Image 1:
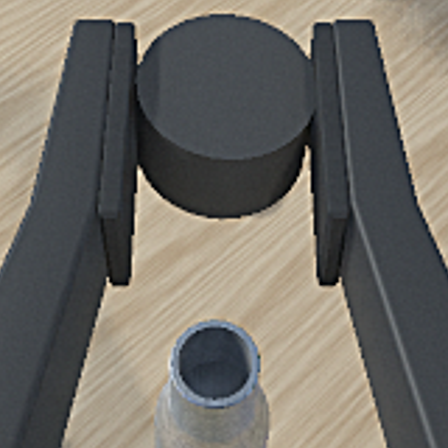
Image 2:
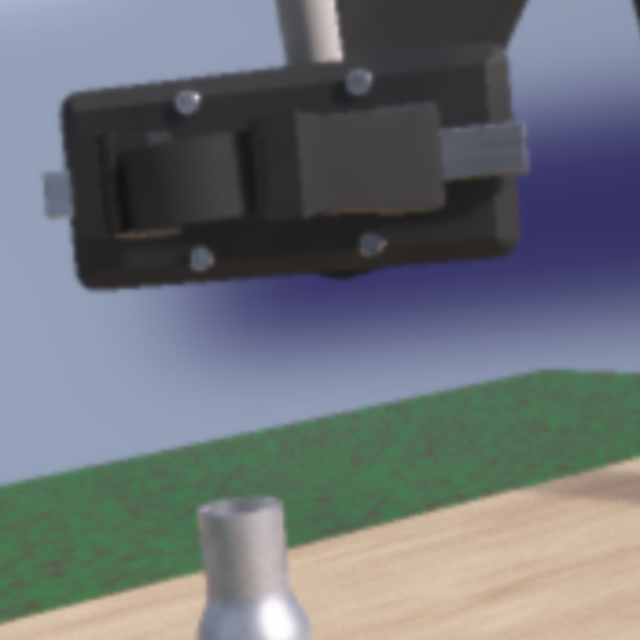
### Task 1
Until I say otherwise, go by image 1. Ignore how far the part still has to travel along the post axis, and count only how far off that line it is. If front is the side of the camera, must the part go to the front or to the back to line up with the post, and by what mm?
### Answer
To the front, 7 mm.
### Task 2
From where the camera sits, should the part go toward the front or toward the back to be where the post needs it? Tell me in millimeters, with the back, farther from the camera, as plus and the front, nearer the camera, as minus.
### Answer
-7 mm
